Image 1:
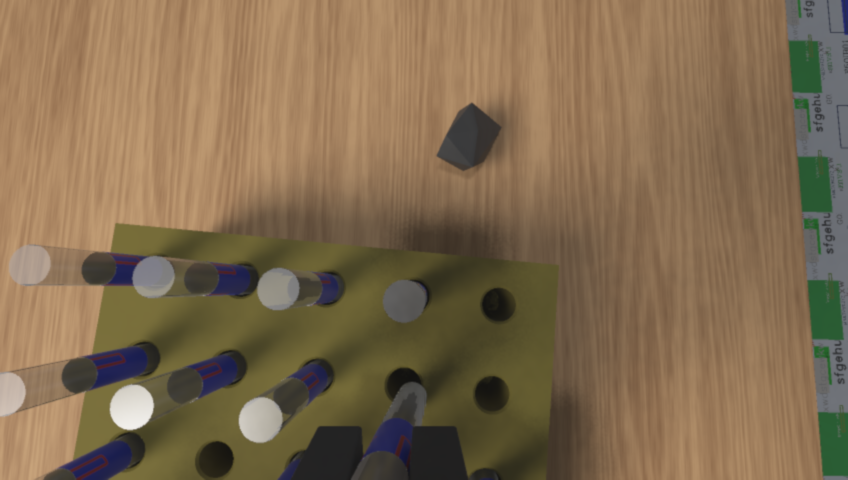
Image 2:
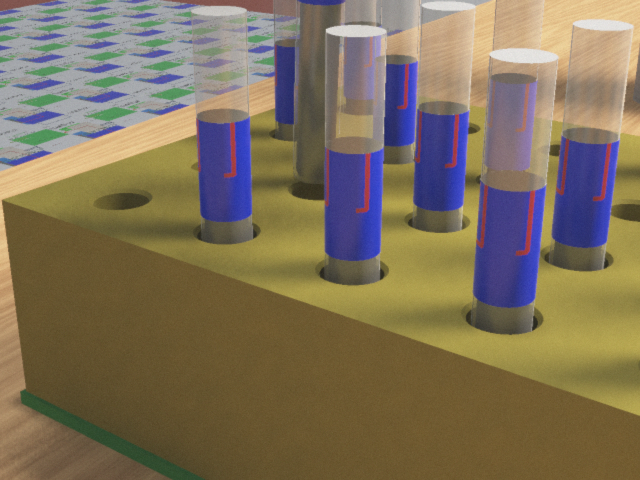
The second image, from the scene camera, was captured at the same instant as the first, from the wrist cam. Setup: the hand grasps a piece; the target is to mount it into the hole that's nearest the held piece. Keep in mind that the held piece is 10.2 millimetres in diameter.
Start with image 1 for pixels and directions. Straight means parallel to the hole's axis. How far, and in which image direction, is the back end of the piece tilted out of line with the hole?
3° to the left

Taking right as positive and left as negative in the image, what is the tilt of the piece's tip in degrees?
3°

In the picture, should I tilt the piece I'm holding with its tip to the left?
Yes

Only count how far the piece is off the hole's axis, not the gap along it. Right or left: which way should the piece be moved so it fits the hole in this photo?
left

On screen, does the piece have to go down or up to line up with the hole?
Up

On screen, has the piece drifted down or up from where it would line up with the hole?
Down
